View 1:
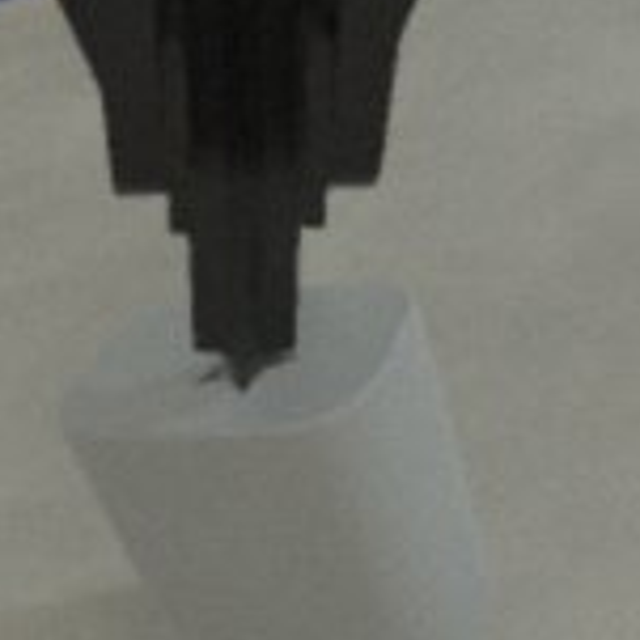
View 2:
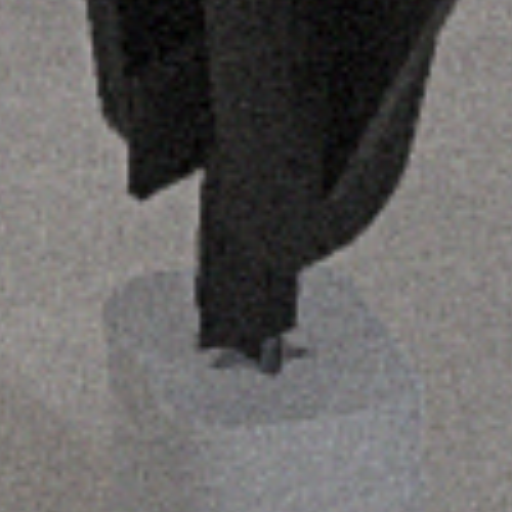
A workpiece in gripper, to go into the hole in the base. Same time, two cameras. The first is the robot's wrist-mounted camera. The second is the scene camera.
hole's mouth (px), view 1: (248, 360)
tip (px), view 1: (244, 342)
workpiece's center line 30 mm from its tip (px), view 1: (242, 46)
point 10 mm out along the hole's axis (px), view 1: (215, 277)
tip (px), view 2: (240, 330)
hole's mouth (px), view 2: (258, 352)
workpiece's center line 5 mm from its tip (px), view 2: (242, 294)
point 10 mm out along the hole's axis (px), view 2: (254, 261)
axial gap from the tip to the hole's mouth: 3.6 mm
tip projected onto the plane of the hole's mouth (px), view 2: (241, 362)
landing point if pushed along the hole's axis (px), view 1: (255, 371)

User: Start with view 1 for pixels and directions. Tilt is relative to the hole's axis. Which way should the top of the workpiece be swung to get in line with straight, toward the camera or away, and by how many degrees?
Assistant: Away from the camera, 12°

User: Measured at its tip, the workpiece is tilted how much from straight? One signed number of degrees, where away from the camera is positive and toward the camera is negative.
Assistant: +12°

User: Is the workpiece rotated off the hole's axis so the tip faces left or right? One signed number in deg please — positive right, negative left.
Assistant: -17

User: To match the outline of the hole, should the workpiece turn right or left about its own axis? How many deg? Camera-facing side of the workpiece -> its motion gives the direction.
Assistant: left, 6°

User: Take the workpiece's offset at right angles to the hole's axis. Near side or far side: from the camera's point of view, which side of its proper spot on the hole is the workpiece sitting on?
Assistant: Near side
